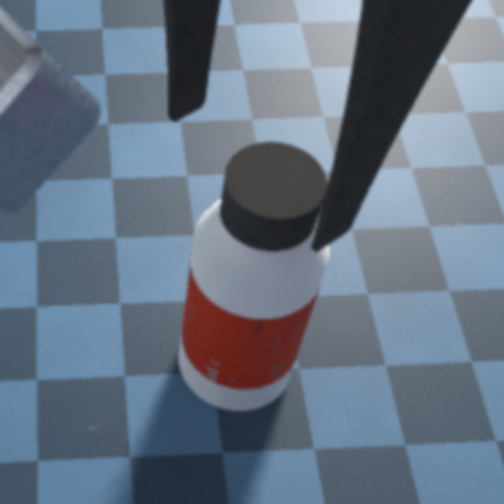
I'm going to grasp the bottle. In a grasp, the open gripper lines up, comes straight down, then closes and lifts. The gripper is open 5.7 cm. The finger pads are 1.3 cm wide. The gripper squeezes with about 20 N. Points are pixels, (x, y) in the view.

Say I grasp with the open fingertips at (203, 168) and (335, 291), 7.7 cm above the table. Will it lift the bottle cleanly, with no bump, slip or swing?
Yes
